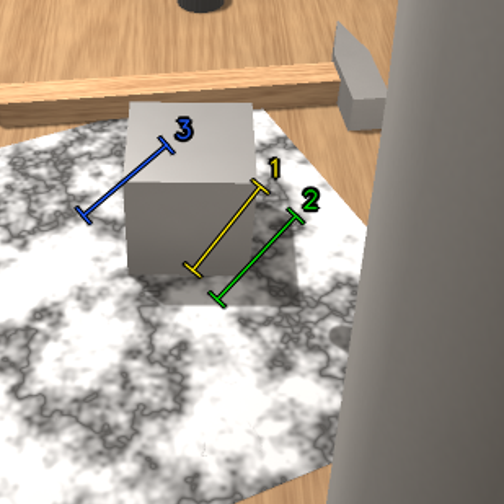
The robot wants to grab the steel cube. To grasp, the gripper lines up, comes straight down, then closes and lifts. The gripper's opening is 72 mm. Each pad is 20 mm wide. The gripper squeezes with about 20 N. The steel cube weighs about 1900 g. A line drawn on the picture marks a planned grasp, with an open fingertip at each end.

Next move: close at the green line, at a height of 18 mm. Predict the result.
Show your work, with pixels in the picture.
Open fingertips: [217, 299] and [295, 215]
Way in: clear.
The fingers overlap it by 44 mm from their tips.
They meet a corner or a slope.
That's too steep for friction to hold.
Answer: It slips out as the fingers close.
